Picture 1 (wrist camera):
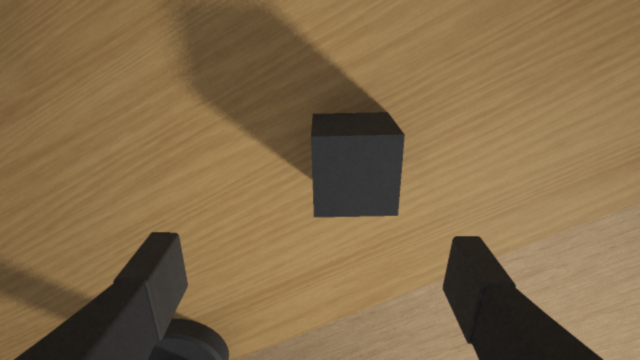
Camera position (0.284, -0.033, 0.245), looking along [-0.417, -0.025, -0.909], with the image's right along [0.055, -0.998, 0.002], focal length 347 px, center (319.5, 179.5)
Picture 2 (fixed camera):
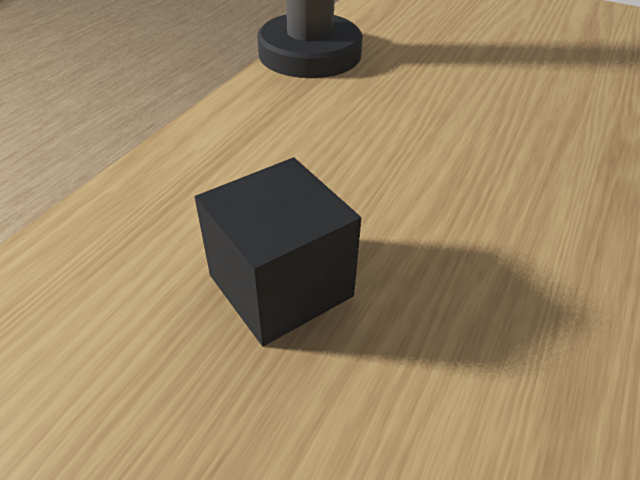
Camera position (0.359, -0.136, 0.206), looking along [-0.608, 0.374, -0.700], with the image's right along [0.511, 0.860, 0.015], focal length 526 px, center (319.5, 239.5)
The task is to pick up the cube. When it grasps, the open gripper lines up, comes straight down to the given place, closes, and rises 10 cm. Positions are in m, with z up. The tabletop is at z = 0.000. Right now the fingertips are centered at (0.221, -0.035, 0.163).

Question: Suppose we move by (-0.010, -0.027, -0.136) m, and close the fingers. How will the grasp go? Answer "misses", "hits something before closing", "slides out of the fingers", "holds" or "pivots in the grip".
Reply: holds

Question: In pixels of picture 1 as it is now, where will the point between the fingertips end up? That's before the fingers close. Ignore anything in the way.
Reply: (358, 146)

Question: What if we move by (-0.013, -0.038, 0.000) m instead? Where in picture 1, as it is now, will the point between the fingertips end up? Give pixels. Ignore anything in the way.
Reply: (437, 301)

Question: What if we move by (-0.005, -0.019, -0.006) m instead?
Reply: (374, 265)
